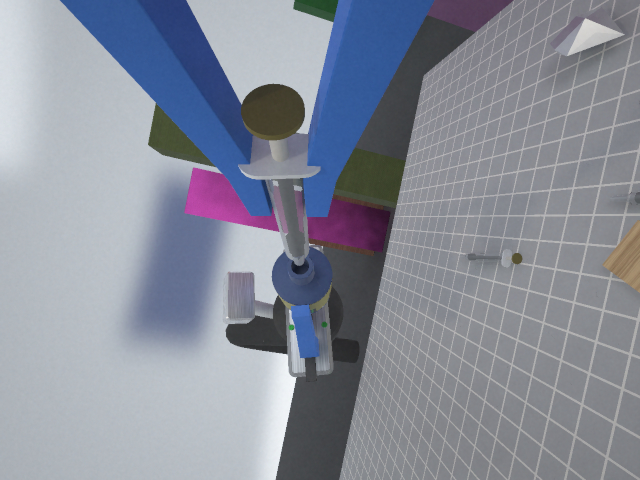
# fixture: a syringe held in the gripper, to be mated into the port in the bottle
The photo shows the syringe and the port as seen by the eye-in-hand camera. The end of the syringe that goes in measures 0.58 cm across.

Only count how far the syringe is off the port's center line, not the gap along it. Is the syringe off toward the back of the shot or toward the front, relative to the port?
Toward the front
